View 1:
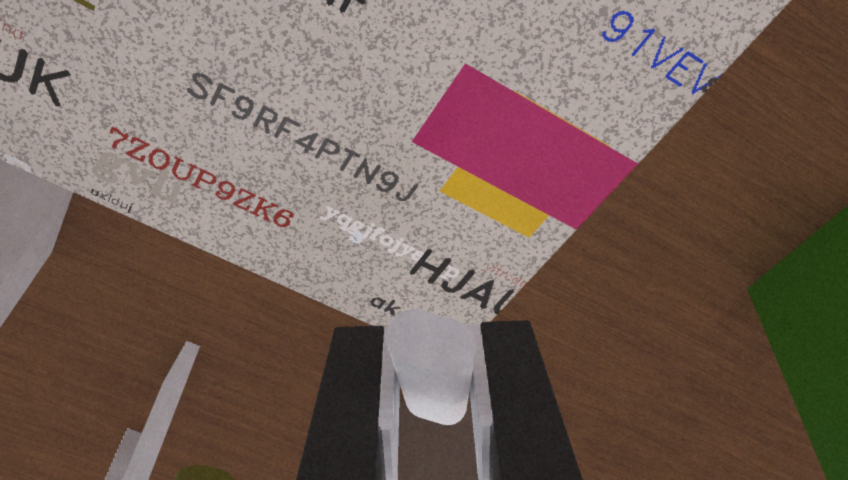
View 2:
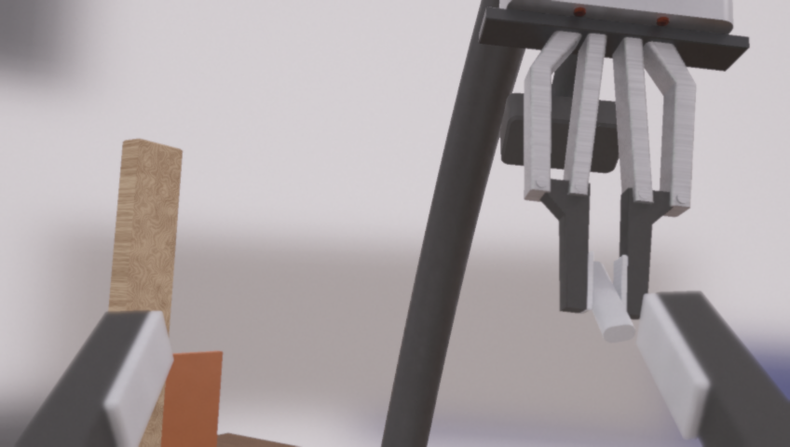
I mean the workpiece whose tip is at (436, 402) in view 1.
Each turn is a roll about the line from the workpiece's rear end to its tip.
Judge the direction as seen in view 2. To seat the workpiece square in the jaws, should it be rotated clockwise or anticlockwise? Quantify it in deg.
clockwise, 19°

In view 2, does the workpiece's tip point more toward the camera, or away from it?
toward
